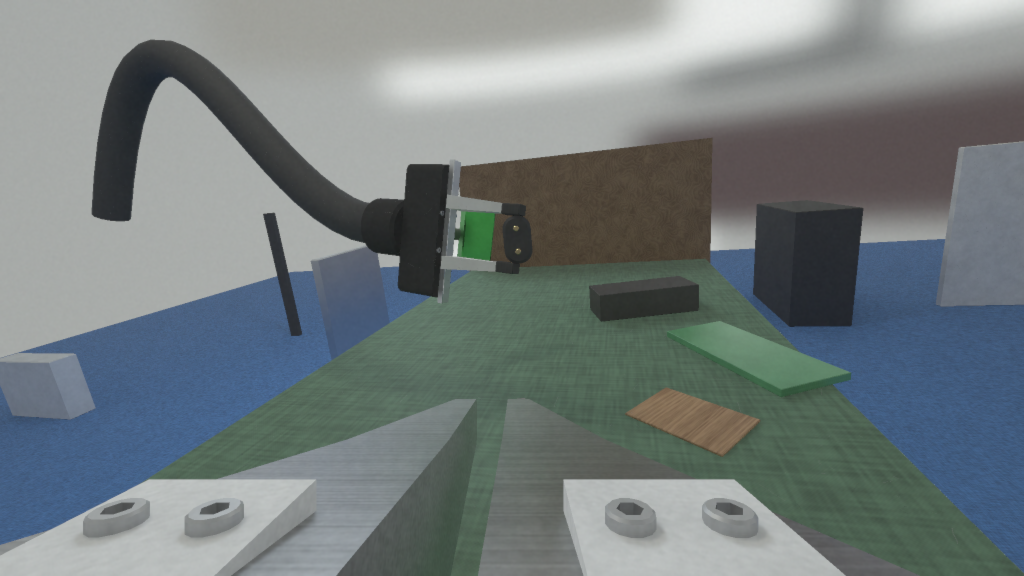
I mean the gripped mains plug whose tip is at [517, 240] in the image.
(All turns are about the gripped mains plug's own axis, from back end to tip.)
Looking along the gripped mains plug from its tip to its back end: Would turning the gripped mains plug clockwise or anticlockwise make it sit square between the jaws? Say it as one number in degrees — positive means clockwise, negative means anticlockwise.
11
